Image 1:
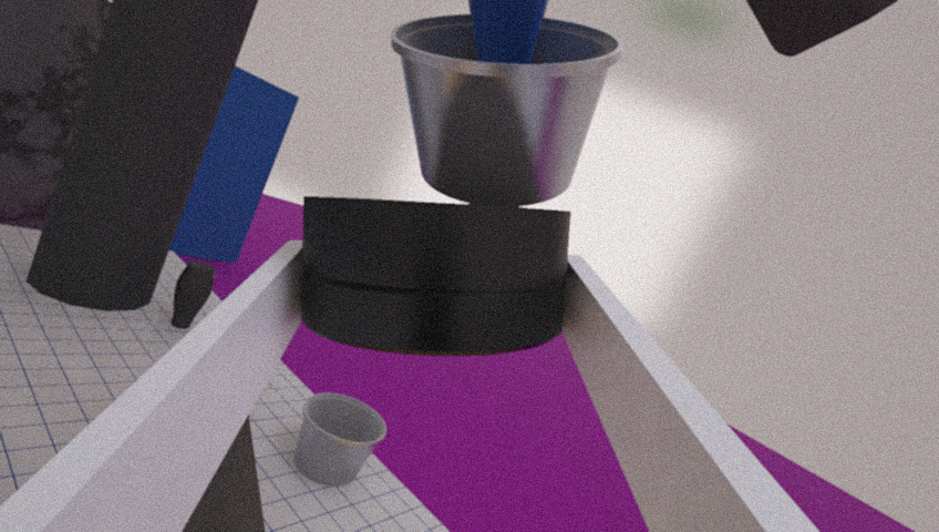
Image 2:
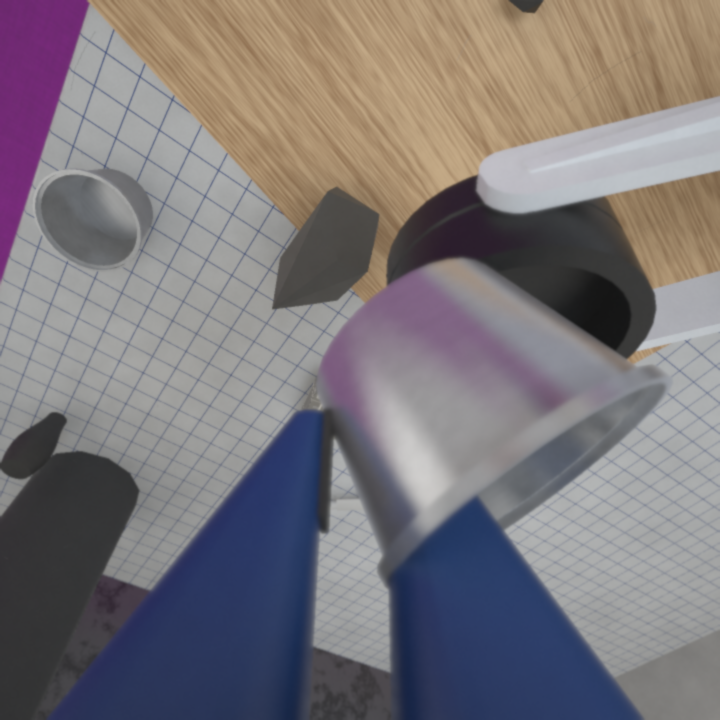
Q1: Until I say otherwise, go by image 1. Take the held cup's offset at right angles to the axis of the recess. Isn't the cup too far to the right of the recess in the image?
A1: Yes
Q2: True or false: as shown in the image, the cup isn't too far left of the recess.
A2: True
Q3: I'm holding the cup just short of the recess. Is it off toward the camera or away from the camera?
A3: It's off away from the camera.
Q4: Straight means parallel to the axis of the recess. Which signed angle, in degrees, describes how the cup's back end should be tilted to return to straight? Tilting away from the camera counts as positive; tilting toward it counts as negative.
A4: +30°
